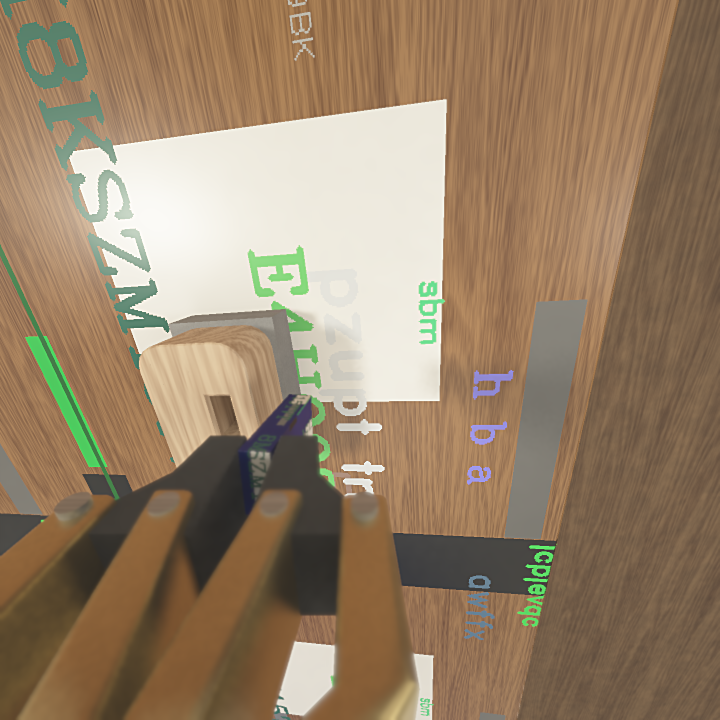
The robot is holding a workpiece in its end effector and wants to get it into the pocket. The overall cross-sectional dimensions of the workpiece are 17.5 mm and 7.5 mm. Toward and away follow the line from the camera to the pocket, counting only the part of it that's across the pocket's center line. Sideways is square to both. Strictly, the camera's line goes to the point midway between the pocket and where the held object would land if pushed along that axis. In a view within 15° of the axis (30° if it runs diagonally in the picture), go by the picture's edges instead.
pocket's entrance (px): [223, 417]
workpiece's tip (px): [301, 418]
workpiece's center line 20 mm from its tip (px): [279, 451]
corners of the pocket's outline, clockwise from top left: [207, 397], [228, 396], [239, 437], [219, 437]
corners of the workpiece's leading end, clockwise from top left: [289, 393], [311, 395], [312, 442], [292, 440]
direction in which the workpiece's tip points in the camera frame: [0.12, -0.27, 0.96]
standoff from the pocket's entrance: 12.6 mm
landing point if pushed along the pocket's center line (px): [311, 400]
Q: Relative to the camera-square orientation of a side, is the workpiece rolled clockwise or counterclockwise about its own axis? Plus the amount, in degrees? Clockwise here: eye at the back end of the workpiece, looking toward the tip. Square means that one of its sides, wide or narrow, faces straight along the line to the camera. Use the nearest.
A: 33° counterclockwise
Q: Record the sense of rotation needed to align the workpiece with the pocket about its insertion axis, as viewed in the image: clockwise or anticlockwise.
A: anticlockwise
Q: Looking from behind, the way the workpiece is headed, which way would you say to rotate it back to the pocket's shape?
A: Counterclockwise.
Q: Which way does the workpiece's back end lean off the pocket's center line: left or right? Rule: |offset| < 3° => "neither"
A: left
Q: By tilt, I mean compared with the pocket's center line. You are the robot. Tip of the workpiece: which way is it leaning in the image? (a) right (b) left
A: a
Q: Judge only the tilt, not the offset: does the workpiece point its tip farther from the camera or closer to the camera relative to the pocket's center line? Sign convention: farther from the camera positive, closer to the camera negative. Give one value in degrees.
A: +4
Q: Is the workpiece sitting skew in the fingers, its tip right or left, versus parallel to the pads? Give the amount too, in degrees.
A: 7° right
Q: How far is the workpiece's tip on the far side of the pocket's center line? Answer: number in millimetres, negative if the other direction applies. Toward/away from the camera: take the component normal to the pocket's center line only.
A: -30.9
